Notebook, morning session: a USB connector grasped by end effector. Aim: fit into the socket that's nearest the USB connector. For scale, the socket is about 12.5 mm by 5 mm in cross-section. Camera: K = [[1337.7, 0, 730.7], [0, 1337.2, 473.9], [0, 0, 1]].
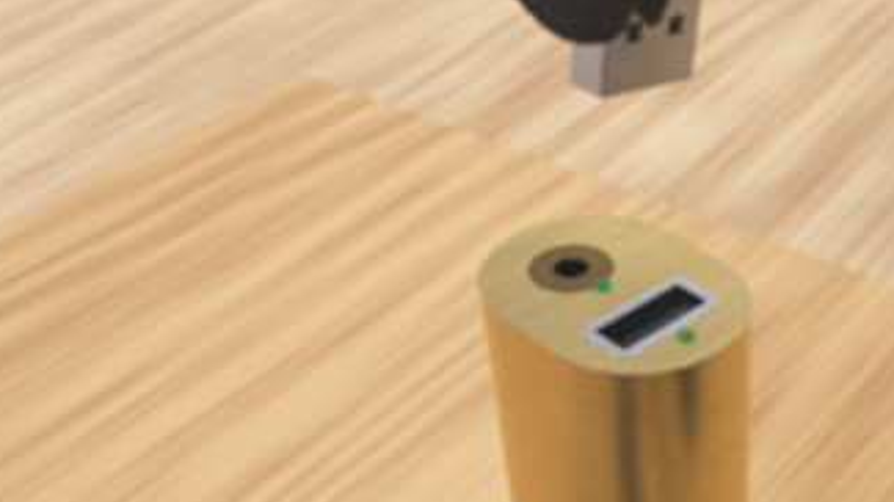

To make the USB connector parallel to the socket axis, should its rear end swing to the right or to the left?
Left

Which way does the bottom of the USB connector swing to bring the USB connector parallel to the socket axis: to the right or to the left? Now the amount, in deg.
Right, 8°

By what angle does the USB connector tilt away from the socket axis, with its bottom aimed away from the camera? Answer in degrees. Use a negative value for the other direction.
-7

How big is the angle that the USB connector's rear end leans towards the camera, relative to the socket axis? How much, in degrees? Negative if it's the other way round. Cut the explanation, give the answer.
-7

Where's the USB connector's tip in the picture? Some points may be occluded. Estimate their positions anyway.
(631, 82)

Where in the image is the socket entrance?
(651, 316)

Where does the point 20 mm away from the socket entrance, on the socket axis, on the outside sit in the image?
(643, 149)

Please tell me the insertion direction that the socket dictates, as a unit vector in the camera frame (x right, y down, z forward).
[0.00, 0.74, 0.68]

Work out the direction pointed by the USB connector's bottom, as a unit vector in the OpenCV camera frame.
[-0.14, 0.81, 0.57]

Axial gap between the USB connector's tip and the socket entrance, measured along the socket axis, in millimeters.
27 mm

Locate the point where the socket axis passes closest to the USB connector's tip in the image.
(640, 78)

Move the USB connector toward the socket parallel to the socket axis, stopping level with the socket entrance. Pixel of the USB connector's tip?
(644, 320)

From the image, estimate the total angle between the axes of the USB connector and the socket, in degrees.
11°
